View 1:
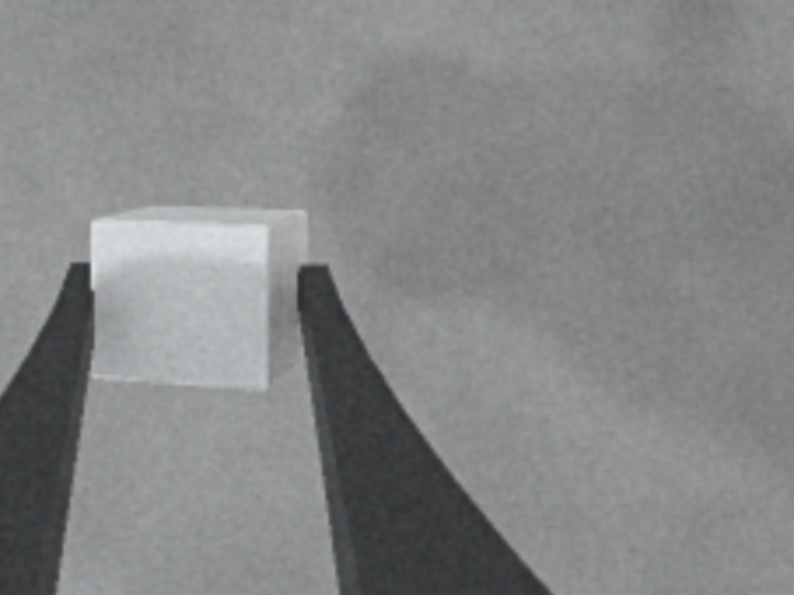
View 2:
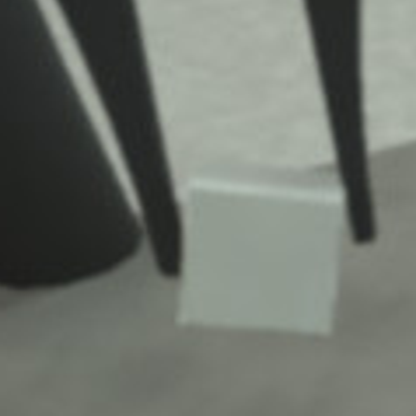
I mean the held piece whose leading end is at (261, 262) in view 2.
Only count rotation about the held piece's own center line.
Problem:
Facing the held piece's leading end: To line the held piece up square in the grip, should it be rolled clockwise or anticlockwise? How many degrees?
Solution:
17° anticlockwise
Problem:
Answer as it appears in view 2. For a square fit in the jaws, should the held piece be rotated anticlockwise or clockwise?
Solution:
anticlockwise
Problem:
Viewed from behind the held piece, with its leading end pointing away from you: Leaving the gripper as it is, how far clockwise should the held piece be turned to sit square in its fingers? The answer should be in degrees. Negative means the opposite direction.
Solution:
+17
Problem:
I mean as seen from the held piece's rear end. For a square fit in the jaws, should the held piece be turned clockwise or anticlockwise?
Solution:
clockwise
